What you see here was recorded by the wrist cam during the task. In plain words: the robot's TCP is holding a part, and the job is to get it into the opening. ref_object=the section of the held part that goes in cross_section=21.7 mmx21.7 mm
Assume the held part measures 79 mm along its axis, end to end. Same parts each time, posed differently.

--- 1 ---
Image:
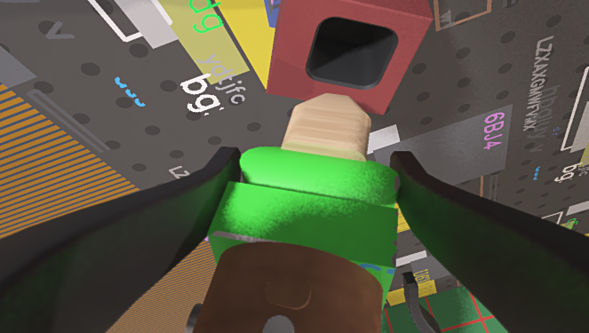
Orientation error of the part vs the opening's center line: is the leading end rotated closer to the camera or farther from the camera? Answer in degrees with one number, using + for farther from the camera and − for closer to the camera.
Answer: +3
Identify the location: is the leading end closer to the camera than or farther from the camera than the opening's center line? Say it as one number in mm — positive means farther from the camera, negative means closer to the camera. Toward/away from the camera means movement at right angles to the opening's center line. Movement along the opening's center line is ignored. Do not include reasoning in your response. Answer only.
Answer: +12.4
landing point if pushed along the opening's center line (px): (336,87)

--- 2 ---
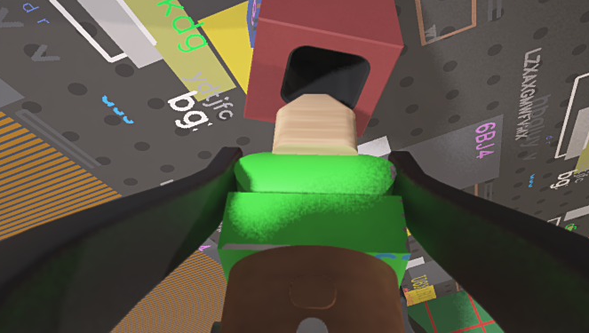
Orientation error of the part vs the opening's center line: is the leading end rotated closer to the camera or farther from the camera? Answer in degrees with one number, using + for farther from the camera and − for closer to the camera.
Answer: +3
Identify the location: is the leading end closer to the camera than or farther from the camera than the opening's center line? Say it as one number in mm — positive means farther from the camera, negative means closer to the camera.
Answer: +7.0
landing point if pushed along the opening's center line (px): (316,99)

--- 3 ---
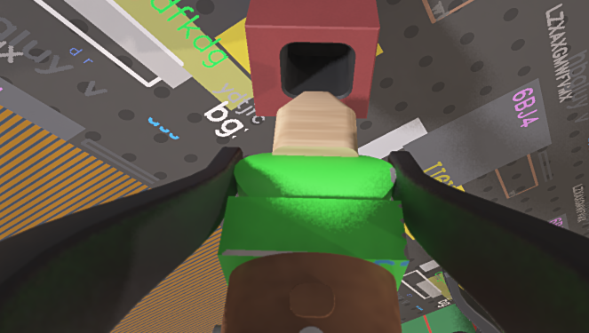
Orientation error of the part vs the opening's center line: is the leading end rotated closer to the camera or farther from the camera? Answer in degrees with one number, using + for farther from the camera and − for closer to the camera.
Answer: 0
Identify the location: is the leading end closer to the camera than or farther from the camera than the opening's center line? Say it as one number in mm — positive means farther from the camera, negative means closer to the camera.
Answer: 0.0
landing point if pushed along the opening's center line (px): (317,72)

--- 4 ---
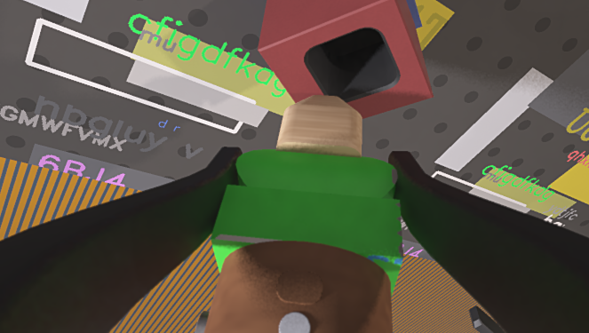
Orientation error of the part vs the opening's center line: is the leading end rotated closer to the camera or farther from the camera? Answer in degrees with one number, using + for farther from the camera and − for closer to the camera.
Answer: +4
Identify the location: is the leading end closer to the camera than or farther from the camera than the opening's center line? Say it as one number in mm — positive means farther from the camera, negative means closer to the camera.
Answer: +11.3
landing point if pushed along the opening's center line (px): (325,97)

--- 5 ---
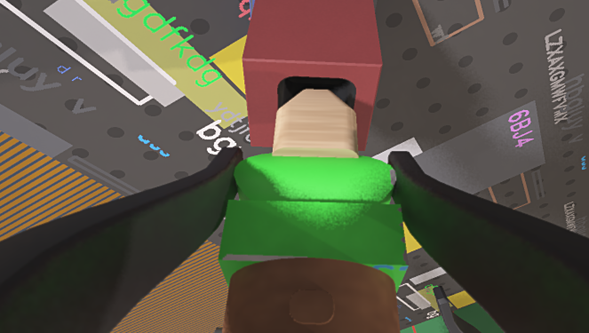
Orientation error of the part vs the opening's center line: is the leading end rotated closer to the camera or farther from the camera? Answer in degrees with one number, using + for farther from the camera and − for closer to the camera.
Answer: -2
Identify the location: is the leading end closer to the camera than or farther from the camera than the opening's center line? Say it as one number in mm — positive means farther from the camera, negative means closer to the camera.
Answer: -5.4
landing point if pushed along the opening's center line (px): (316,93)

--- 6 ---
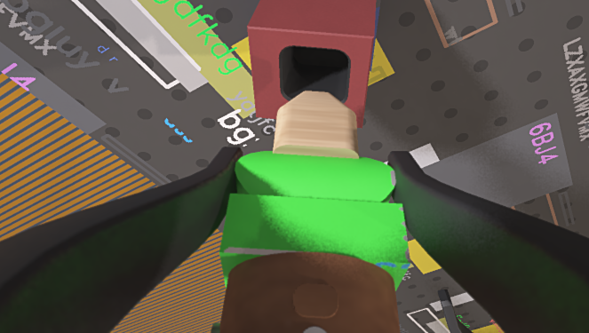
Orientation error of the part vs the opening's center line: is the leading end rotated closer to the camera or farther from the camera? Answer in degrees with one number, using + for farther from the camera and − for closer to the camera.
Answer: -3
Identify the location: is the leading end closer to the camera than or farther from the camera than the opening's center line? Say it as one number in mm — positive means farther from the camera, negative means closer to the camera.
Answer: -4.0
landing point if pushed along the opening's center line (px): (322,69)

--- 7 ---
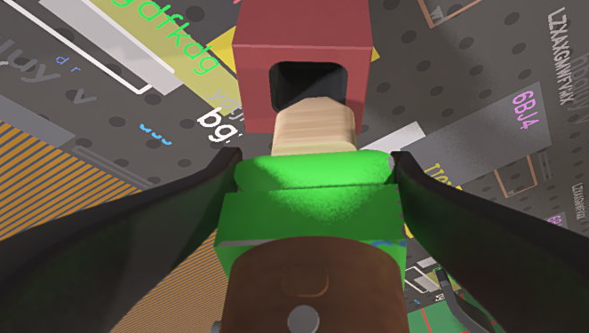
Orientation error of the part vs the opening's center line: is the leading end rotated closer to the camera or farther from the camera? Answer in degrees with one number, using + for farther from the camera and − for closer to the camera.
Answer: +8
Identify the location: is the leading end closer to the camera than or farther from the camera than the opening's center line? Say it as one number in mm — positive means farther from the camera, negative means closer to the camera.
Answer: +1.6
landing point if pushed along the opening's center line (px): (318,94)

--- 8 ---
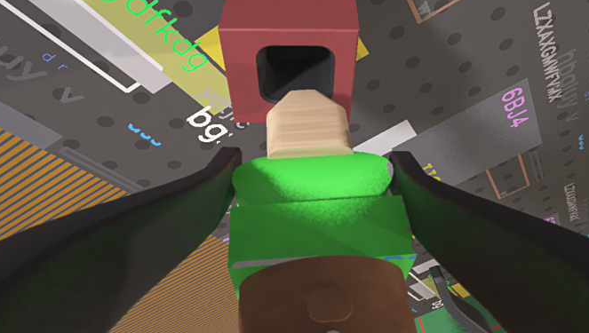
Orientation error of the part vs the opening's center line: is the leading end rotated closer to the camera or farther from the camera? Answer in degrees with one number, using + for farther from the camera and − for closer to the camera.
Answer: -2
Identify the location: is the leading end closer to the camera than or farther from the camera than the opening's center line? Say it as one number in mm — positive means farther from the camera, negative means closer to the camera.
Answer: +1.8
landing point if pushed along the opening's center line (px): (303,81)
